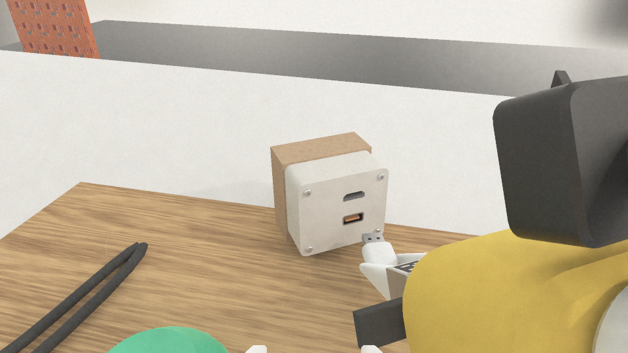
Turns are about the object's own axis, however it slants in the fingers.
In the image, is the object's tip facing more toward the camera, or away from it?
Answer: away
